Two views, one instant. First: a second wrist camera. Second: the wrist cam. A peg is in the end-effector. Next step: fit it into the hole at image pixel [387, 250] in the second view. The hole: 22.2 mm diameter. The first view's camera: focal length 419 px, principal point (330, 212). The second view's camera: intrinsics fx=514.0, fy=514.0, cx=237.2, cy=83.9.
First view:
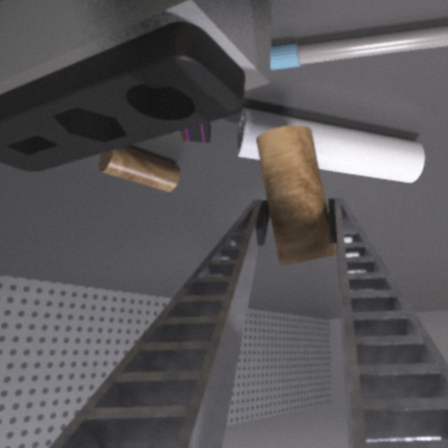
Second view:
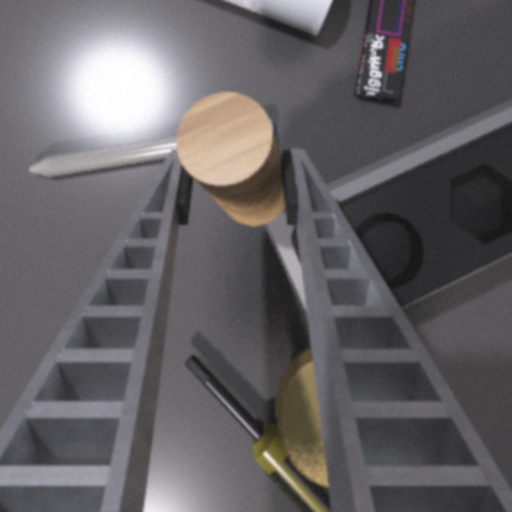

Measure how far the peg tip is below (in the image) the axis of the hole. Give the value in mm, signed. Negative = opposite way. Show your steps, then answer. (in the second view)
Tip at (254, 189), hole at (387, 250)
Gap along the axis ≈ 3.3 mm
Pushed straight in, it lands at (253, 189)
Its miss has a component of 60.6 px toward the top of the picture
Scale that way ≈ 3.35 px/mm
Offset = 60.6 / 3.35 = 18.1 mm
So: -18.1
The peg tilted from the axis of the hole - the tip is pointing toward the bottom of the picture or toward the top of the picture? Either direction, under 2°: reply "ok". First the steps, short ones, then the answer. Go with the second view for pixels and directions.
Tip at (254, 189)
30 mm back along its center line: (237, 161)
If it were straight, that would be at (258, 188)
The difference has a component of 27.6 px toward the top of the picture
At about 4.03 px/mm, that's 27.6 / 4.03 = 6.8 mm
Its rear end leans asin(6.8 / 30) = 13° that way, so its tip points toward the bottom of the picture
So: Down
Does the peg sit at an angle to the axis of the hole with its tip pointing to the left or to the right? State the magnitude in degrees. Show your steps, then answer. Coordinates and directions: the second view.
Tip at (254, 189)
30 mm back along its center line: (237, 161)
If it were straight, that would be at (258, 188)
The difference has a component of 20.7 px to the left
At about 3.98 px/mm, that's 20.7 / 3.98 = 5.2 mm
Its rear end leans asin(5.2 / 30) = 10° that way, so its tip points to the right
So: 10° right
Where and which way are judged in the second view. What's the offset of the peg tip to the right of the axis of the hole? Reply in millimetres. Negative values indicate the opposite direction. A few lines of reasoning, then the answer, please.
Tip at (254, 189), hole at (387, 250)
Gap along the axis ≈ 3.3 mm
Pushed straight in, it lands at (253, 189)
Its miss has a component of 131.5 px to the left
Scale that way ≈ 3.24 px/mm
Offset = 131.5 / 3.24 = 40.6 mm
So: -40.6
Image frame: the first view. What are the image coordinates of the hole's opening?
(161, 103)
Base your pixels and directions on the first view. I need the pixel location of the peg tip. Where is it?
(284, 135)
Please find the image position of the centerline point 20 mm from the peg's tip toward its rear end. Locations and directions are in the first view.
(293, 186)
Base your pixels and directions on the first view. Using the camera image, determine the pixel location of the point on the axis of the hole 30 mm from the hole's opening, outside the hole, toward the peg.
(151, 183)
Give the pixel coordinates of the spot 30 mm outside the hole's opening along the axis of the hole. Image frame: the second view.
(422, 263)
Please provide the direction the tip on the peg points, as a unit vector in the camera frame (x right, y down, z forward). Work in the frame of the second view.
[0.17, 0.42, 0.89]
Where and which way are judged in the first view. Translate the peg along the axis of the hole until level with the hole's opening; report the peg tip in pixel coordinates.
(284, 128)
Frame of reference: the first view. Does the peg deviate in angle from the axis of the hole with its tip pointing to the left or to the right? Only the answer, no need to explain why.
Left
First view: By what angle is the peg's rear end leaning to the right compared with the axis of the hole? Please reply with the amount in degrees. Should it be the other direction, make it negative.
13
